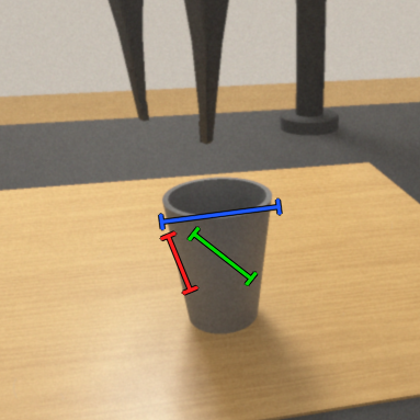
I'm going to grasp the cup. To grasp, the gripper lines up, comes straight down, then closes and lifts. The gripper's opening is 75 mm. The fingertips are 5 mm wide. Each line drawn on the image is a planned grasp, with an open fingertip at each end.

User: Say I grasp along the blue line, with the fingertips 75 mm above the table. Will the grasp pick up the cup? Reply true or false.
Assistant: true
